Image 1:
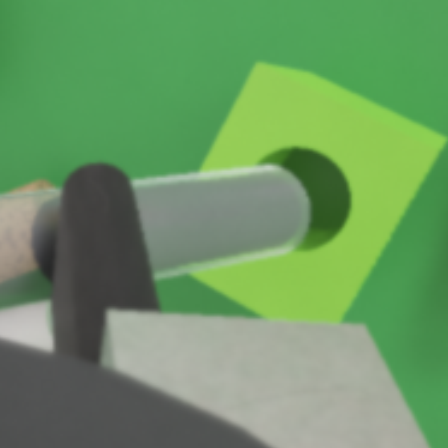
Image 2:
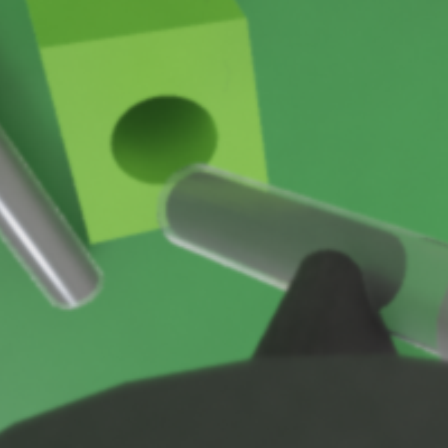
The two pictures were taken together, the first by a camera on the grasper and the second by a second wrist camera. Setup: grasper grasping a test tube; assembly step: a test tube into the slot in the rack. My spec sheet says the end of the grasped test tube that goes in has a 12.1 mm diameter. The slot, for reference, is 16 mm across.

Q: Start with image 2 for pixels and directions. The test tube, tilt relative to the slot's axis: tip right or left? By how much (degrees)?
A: Left, 24°

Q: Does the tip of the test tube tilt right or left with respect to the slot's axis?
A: Left

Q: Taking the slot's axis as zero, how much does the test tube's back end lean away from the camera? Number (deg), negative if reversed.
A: -10

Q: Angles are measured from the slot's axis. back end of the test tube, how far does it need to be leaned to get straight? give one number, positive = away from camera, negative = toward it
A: +10°

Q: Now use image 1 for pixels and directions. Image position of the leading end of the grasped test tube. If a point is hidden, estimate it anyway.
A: (274, 209)

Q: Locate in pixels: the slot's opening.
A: (295, 199)

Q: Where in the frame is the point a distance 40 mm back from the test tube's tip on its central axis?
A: (59, 243)

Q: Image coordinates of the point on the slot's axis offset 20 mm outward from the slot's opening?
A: (273, 211)

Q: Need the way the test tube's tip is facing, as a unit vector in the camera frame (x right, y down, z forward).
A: [0.77, -0.07, 0.64]

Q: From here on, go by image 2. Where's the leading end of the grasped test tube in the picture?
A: (192, 204)

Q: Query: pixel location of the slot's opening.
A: (165, 141)

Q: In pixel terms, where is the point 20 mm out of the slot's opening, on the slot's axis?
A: (193, 208)

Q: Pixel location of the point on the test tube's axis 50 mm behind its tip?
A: (435, 295)

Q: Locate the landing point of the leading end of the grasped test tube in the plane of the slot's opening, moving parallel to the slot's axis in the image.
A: (166, 141)

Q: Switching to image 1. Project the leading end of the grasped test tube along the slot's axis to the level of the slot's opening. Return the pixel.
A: (295, 198)

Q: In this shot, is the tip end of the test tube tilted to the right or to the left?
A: It's tilted to the right.

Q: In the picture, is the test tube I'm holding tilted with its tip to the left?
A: No
